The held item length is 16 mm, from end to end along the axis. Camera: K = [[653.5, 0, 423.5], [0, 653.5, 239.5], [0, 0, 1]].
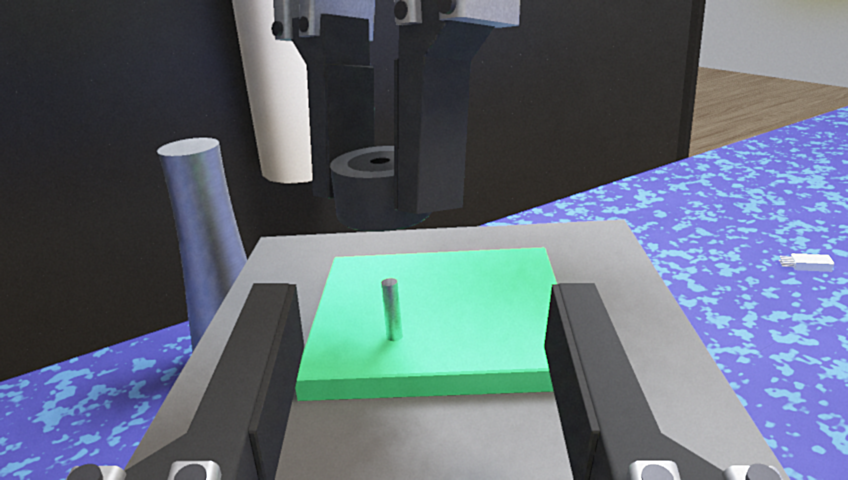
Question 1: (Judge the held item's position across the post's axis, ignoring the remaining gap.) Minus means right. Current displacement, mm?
-0.8 mm
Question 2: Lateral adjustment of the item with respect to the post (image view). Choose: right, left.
Left
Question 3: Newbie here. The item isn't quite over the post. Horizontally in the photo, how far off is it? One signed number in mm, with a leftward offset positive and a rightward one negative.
-0.8 mm
